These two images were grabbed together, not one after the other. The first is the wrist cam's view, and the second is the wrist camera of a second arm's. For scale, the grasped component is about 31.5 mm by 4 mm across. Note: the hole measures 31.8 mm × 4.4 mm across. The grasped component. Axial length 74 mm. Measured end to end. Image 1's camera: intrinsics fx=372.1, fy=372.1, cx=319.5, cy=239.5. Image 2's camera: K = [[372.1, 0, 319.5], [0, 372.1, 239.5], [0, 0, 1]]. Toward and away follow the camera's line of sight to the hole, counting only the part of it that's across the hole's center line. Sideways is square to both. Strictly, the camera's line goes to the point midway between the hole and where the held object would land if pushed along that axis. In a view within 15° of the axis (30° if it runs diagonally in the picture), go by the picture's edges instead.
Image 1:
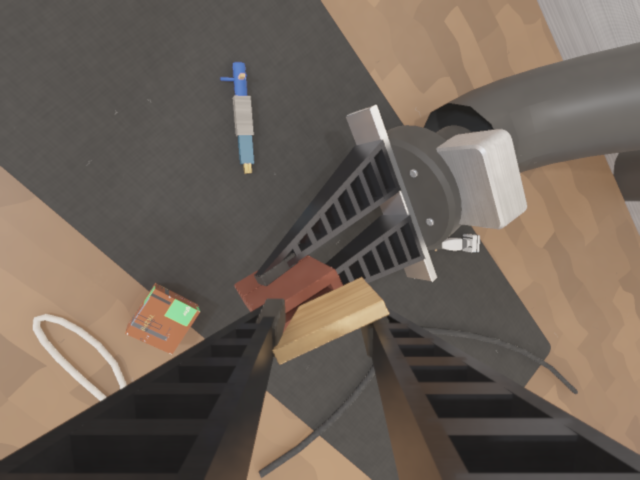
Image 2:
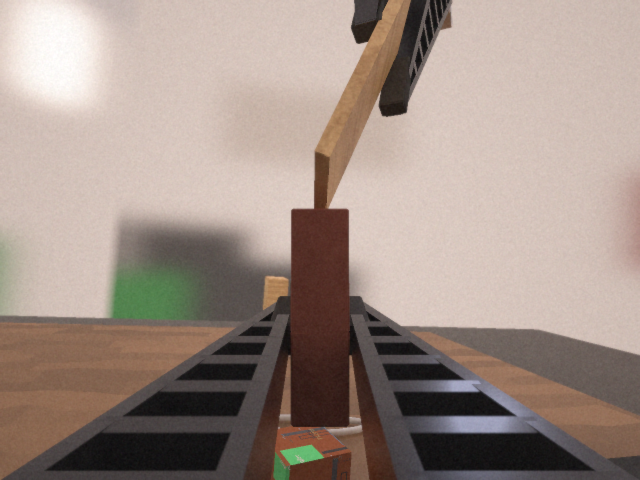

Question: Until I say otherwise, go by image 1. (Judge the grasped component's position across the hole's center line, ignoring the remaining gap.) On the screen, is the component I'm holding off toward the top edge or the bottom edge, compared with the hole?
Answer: top
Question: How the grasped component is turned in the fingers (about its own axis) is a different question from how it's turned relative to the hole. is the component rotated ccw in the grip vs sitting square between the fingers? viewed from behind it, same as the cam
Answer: yes
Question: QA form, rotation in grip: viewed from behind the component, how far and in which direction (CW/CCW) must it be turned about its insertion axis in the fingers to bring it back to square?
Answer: 25° CW
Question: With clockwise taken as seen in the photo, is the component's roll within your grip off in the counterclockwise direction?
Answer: Yes
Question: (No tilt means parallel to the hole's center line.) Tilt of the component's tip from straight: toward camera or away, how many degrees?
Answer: Away, 28°
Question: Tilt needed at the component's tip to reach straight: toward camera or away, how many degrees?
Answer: Toward, 28°
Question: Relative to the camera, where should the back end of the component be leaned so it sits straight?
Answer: Away from the camera
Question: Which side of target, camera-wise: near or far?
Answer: Far.
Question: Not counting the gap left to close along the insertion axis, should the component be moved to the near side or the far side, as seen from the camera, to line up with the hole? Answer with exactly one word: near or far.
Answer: near
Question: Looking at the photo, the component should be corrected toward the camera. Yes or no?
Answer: Yes
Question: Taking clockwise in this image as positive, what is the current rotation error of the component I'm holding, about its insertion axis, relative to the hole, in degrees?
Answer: +3°
